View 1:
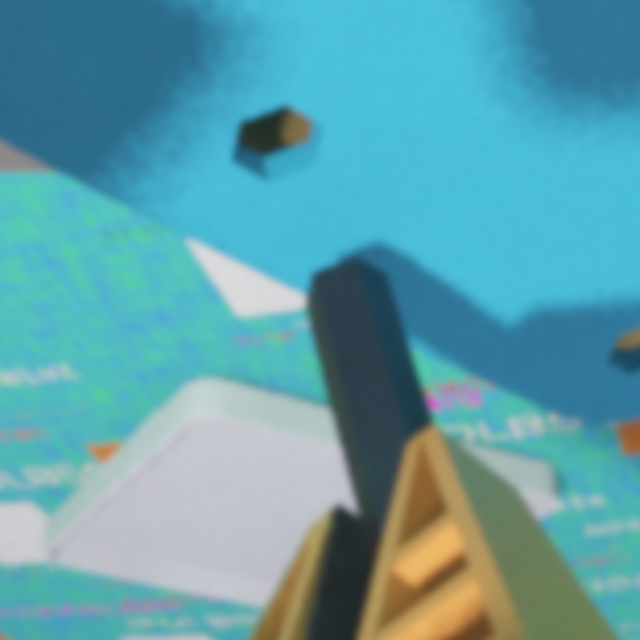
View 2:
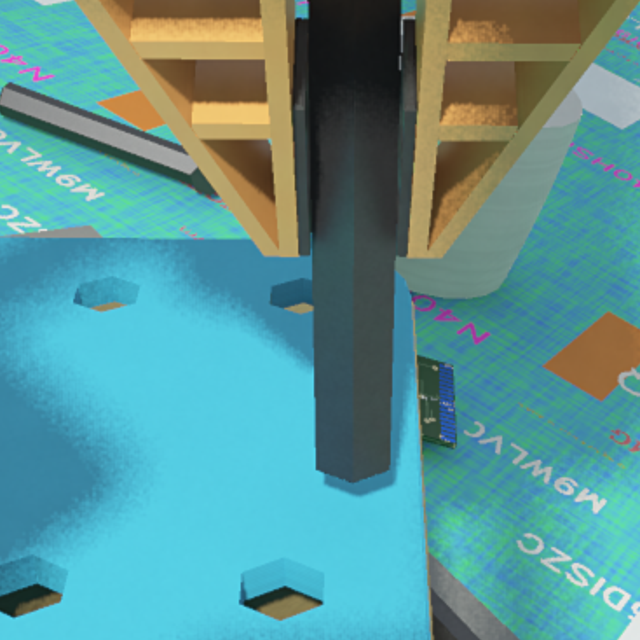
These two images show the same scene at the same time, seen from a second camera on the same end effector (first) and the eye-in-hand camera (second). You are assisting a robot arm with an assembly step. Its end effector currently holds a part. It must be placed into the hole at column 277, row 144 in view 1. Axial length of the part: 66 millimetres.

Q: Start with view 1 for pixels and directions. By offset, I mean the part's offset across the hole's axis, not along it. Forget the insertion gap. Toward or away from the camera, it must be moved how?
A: Toward the camera
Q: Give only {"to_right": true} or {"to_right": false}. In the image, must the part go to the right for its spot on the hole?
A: {"to_right": false}
